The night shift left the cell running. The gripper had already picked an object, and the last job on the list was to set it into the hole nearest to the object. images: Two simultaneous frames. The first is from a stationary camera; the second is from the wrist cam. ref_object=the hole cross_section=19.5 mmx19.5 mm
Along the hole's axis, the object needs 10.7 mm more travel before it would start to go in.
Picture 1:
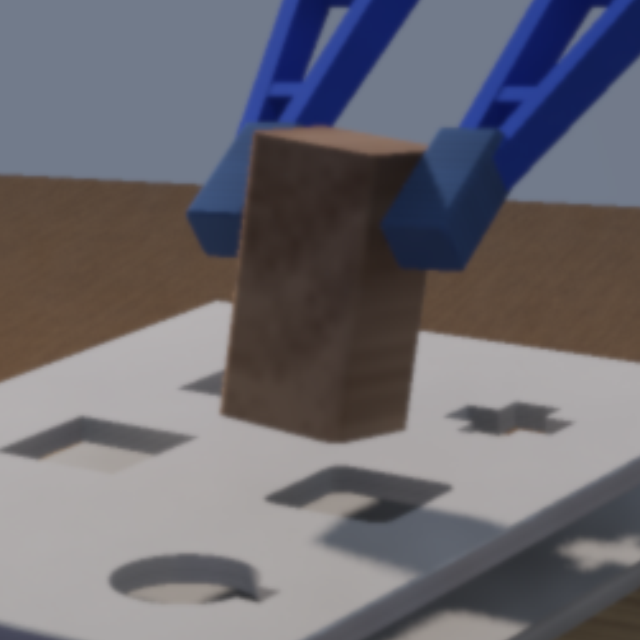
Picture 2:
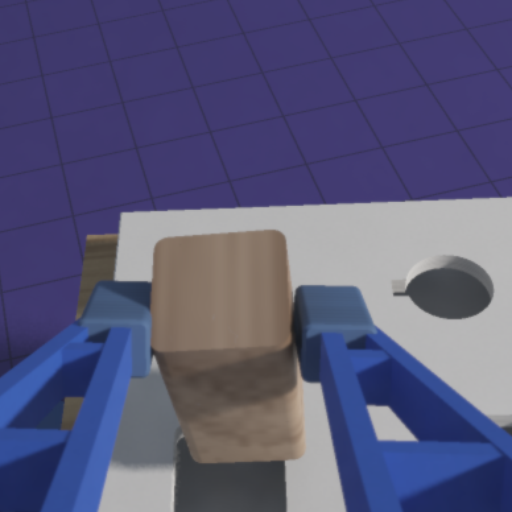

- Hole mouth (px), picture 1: (359, 493)
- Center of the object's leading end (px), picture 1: (312, 421)
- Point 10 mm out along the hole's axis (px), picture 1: (358, 421)
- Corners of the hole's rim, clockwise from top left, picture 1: (256, 500), (335, 463), (460, 486), (384, 525)
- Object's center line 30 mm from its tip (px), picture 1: (341, 196)
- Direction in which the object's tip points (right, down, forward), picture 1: [-0.10, 0.97, 0.20]
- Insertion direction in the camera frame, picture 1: [0.04, 0.96, 0.26]
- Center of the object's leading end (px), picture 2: (247, 408)
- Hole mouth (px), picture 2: (228, 470)
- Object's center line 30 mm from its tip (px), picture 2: (225, 316)
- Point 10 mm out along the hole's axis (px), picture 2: (225, 439)
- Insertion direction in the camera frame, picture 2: [0.10, 0.67, 0.74]
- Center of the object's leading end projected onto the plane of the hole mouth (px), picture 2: (249, 443)
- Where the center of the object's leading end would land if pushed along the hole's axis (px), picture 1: (313, 499)
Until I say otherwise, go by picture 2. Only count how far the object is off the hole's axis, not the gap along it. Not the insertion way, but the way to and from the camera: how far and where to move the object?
5.2 mm closer to the camera
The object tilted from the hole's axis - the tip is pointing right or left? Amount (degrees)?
Right, 4°
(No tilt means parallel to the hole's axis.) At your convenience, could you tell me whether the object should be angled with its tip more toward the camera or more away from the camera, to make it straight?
Toward
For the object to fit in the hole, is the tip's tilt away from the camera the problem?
Yes
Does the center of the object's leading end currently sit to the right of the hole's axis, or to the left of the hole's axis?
Right
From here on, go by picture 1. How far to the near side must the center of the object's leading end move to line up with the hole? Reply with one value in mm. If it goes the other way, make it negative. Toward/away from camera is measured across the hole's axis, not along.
-2.6
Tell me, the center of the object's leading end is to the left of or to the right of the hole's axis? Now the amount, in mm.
Left, 6.0 mm
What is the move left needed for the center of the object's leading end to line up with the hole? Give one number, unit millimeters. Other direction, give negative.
-6.0
